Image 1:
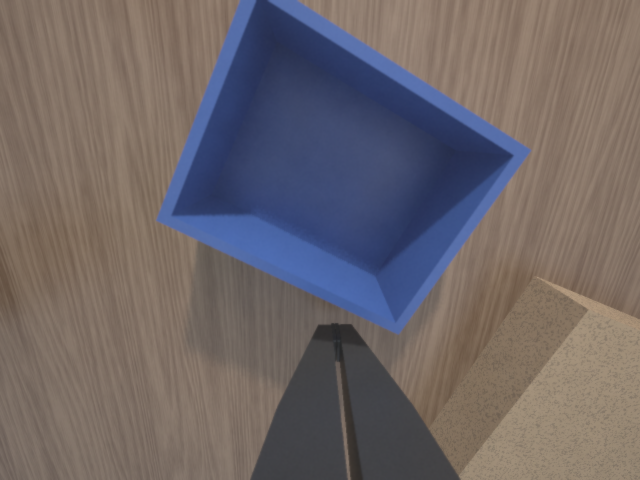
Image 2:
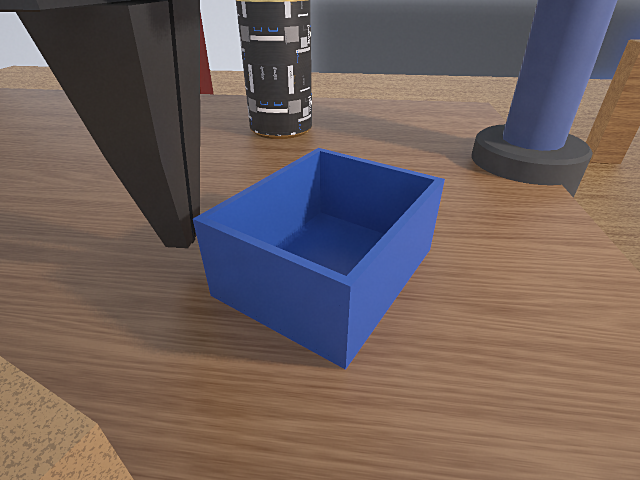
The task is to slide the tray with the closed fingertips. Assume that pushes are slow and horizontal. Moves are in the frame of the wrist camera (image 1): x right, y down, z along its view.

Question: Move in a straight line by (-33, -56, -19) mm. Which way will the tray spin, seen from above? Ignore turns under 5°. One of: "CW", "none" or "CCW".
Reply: CW

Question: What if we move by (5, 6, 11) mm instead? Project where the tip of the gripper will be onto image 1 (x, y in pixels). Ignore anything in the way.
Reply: (343, 337)

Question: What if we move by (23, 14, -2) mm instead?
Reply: (380, 361)
